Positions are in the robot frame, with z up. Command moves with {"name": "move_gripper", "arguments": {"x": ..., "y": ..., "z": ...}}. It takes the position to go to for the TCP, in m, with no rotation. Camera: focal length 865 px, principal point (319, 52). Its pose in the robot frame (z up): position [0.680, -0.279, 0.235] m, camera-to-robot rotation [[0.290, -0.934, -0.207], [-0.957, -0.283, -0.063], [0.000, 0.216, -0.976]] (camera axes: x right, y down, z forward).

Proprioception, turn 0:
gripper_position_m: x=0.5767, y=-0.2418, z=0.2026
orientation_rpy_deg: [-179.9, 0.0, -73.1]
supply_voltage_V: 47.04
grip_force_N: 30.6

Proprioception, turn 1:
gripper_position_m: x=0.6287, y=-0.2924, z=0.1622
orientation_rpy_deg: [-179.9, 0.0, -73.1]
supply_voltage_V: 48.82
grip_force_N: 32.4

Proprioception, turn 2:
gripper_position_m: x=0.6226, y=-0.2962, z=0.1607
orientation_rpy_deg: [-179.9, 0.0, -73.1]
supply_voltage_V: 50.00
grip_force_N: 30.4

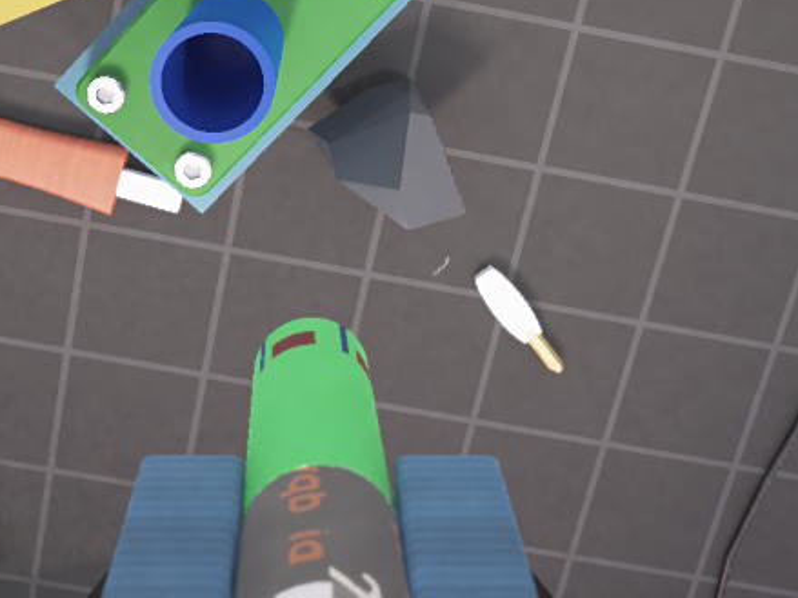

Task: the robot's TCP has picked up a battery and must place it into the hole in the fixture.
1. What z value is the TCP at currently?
0.1607 m
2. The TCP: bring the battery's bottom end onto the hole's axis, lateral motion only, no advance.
{"name": "move_gripper", "arguments": {"x": 0.6479, "y": -0.2732, "z": 0.1607}}
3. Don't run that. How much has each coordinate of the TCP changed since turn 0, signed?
x=0.0459, y=-0.0544, z=-0.0419
